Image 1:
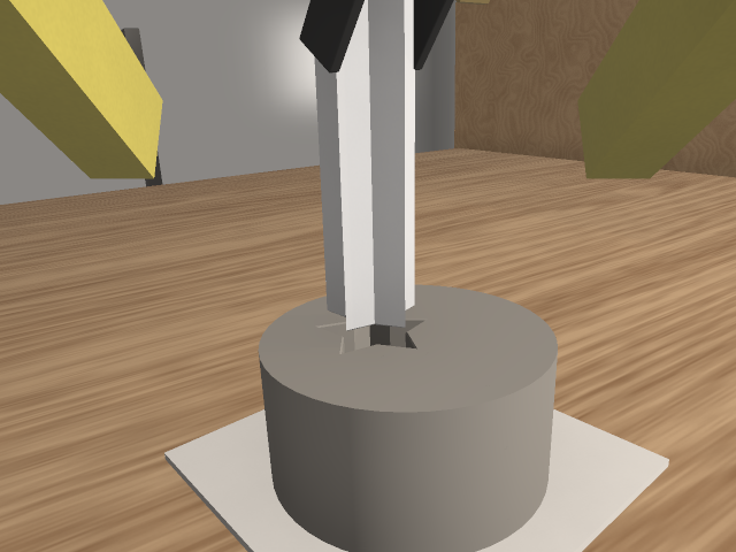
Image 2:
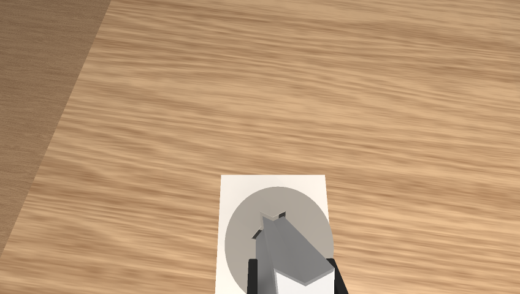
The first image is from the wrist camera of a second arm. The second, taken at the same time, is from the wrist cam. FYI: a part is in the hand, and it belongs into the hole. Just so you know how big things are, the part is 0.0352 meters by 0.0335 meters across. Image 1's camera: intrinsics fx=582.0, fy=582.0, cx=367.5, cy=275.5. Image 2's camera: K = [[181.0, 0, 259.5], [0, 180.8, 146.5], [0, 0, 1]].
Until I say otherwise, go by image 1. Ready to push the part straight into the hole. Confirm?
Yes. It's lined up and straight, so guide it straight in.
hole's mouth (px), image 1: (373, 329)
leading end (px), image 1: (372, 314)
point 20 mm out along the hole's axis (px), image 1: (371, 282)
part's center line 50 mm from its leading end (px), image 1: (369, 188)
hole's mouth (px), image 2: (273, 230)
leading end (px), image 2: (273, 231)
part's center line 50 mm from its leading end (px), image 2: (279, 247)
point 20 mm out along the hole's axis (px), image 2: (274, 234)
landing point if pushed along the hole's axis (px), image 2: (272, 230)
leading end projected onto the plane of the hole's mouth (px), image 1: (372, 330)
